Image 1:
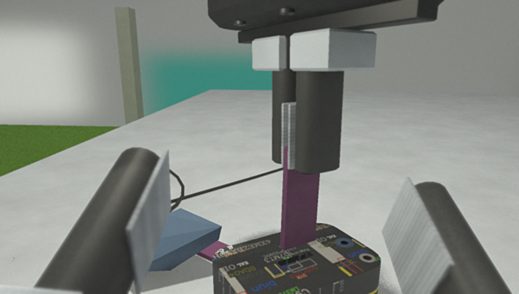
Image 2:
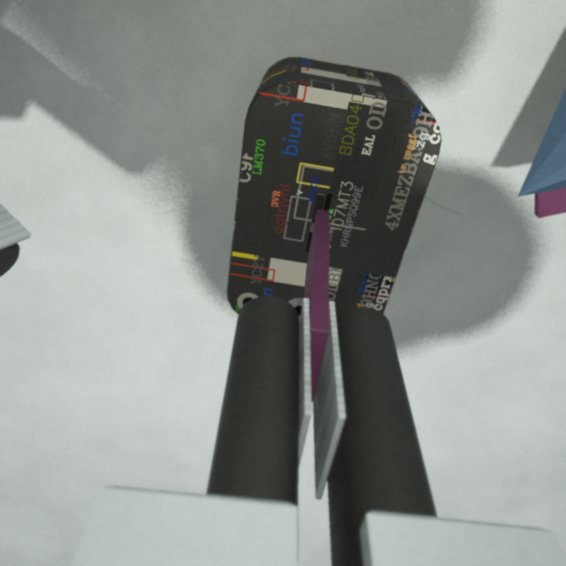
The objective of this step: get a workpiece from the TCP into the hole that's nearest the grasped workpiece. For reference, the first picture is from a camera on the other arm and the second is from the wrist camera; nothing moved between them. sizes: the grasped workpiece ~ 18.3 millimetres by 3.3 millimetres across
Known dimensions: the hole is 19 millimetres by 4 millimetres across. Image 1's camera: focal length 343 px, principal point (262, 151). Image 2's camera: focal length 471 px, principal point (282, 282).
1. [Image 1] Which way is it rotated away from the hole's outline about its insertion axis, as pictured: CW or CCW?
CCW

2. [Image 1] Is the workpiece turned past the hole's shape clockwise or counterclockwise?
counterclockwise

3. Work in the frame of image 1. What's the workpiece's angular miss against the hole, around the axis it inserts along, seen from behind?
2 degrees counterclockwise

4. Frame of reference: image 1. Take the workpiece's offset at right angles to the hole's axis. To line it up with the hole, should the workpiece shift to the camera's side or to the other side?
the camera's side

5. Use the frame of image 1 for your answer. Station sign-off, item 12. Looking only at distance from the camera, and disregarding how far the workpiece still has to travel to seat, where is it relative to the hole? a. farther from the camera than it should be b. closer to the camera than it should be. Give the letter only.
a

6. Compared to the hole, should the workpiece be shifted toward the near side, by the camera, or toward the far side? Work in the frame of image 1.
Toward the near side, 0.6 mm.

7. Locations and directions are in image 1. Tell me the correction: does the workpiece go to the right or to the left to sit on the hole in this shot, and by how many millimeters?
To the left, 1.0 millimeters

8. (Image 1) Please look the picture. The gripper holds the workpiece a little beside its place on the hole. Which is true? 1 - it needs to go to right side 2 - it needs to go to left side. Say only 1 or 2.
2

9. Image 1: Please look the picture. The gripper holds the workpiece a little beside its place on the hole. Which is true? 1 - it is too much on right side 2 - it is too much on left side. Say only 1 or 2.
1
